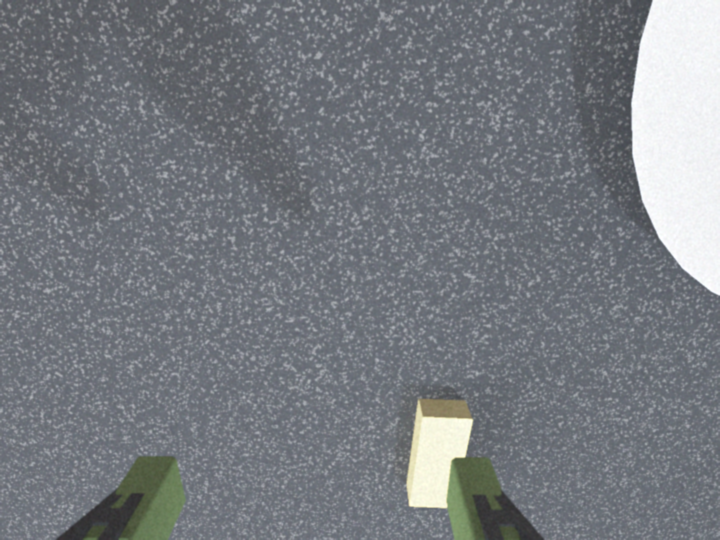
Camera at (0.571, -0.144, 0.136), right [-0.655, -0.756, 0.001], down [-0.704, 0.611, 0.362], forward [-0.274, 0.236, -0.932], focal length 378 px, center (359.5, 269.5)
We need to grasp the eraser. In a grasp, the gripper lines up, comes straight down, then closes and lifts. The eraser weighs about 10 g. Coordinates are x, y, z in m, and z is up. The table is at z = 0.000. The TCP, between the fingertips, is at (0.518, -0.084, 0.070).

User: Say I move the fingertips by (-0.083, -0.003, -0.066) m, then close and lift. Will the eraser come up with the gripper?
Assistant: Yes

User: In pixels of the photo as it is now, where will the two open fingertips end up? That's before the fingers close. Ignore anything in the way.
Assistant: (392, 449) and (529, 450)

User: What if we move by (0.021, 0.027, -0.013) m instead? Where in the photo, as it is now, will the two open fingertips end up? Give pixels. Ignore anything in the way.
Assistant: (79, 440) and (312, 441)

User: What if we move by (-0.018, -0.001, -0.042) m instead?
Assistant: (275, 401) and (453, 402)
